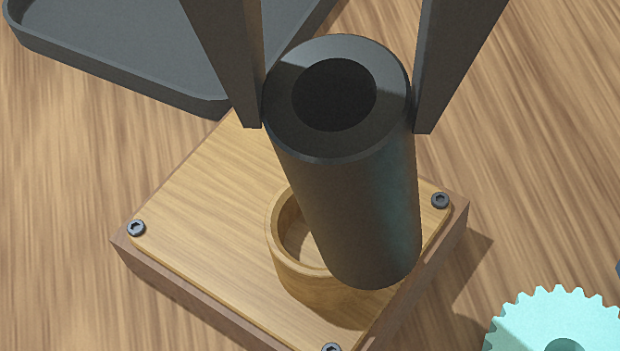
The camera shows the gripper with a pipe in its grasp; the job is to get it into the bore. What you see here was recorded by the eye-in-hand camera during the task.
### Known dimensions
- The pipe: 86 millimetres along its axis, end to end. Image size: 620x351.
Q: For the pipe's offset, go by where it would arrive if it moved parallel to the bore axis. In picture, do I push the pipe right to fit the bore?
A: No
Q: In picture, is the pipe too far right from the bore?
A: Yes
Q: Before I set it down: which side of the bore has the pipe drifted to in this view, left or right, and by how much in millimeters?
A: Right, 13 millimeters
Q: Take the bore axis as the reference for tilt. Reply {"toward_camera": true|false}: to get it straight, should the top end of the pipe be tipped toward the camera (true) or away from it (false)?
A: {"toward_camera": false}
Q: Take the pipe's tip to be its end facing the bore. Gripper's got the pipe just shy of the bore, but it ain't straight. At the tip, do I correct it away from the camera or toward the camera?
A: Toward
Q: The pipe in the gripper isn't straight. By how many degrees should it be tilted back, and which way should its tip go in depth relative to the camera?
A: 7.4°, tip toward the camera
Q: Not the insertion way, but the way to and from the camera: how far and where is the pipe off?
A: 13 mm too close to the camera
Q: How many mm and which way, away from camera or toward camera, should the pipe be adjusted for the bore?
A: 13 mm away from the camera.
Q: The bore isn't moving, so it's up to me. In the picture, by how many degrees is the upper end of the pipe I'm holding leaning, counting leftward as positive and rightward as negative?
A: 4.1°
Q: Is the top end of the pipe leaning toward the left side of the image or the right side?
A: Left side
